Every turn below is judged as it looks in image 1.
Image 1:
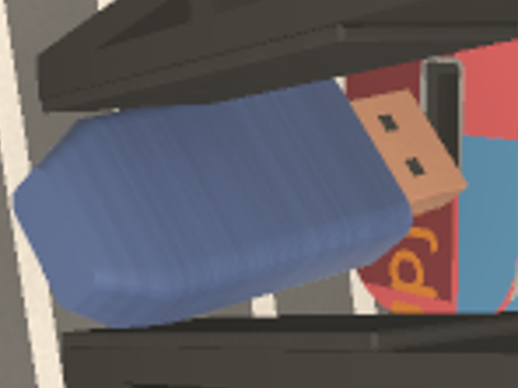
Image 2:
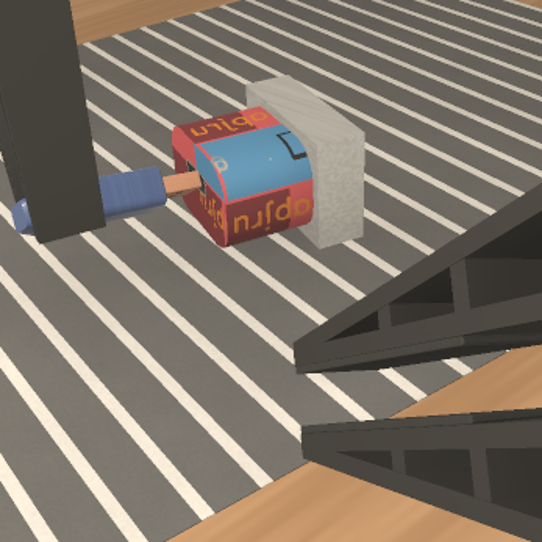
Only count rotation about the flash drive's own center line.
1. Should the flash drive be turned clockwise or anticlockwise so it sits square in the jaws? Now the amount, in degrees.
Clockwise, 26 degrees
